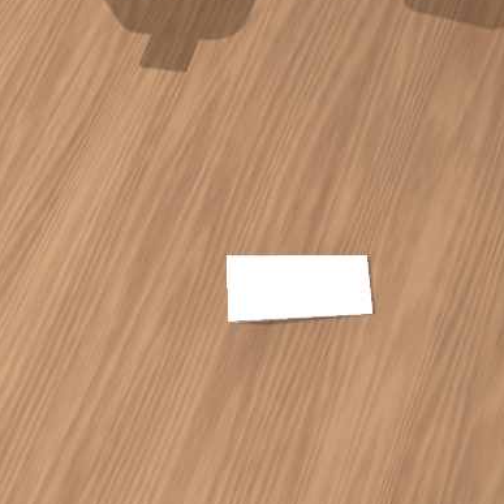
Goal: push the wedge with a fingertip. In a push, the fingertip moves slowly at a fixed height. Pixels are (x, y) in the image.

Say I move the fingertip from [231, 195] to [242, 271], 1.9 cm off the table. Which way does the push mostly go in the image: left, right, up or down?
down

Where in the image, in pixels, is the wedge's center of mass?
[283, 288]

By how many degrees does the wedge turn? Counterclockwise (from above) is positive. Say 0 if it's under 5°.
19
